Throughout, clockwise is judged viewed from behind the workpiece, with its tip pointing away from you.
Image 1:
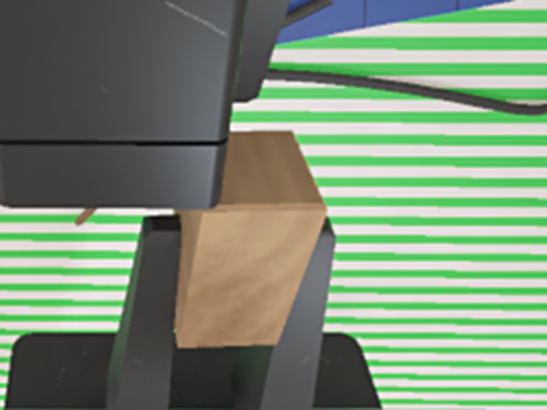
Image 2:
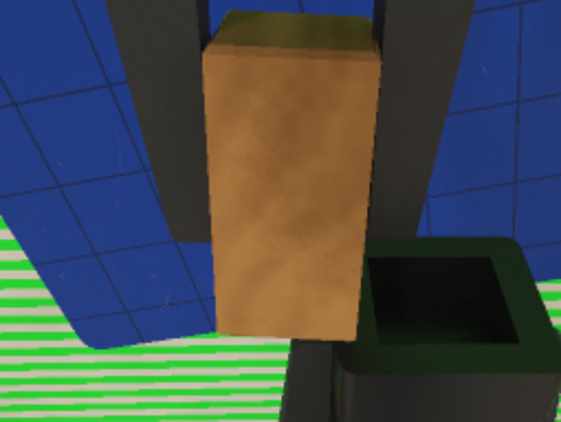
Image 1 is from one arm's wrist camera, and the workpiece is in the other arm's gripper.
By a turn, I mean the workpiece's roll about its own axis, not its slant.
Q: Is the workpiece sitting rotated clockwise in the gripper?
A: yes
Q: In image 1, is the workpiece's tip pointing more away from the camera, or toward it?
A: toward
